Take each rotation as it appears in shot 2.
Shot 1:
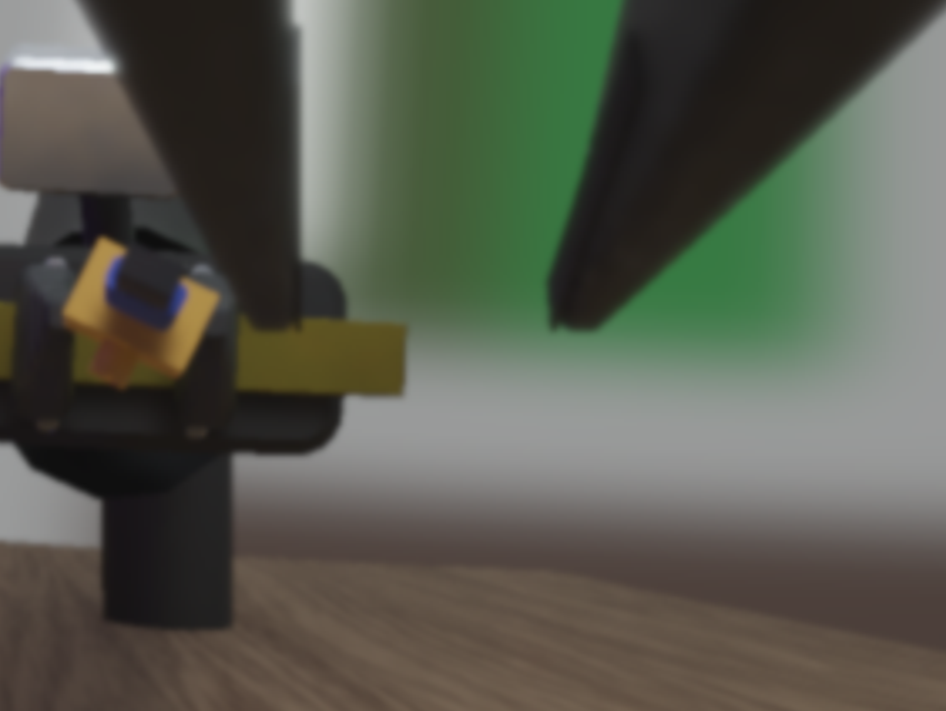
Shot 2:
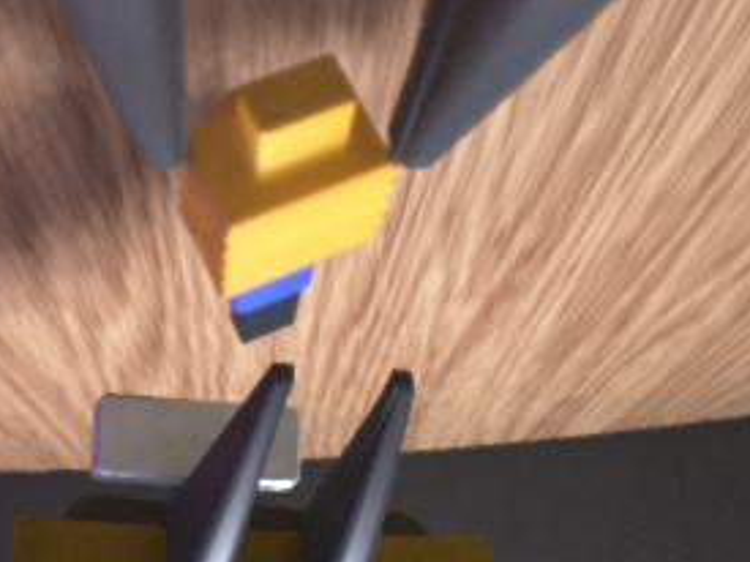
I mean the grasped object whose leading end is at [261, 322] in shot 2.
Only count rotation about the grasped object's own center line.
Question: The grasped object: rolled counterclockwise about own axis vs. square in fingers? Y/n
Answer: Yes
